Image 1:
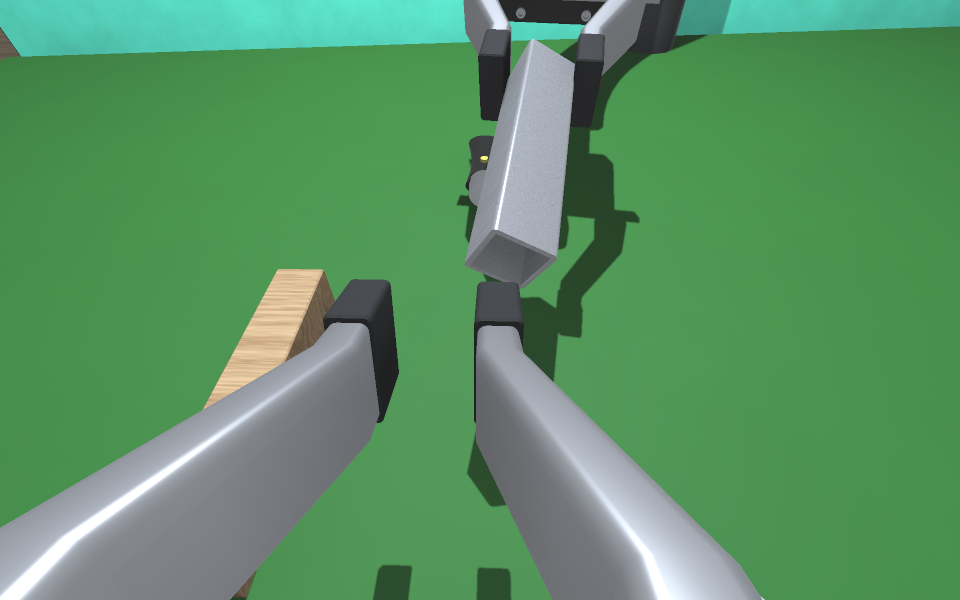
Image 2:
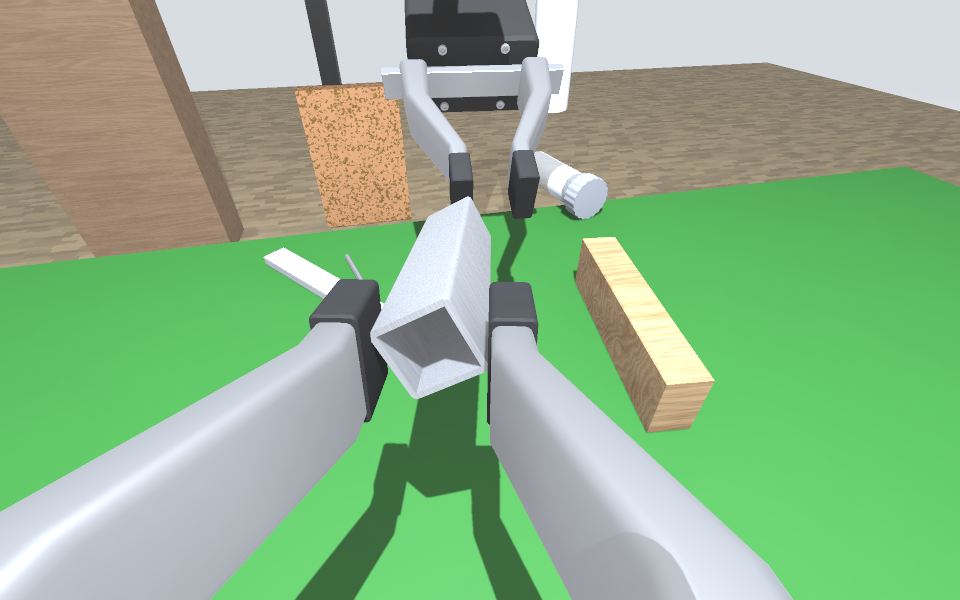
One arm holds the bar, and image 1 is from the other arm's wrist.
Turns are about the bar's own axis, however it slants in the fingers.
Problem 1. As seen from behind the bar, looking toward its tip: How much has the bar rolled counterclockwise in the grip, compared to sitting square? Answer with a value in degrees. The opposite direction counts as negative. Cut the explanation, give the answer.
28
